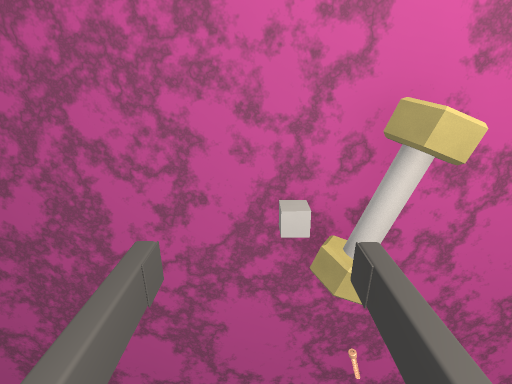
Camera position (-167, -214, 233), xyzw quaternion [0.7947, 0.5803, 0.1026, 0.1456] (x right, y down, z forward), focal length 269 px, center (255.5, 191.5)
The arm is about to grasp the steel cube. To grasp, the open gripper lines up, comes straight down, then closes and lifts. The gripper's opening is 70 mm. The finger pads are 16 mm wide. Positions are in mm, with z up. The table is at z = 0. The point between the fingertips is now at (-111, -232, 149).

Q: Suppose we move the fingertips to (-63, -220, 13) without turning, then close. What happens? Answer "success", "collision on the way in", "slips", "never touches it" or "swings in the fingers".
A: success

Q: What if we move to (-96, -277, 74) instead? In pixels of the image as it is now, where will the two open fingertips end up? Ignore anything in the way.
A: (147, 229) and (252, 229)

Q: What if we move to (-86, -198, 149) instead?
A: (269, 291) and (452, 292)
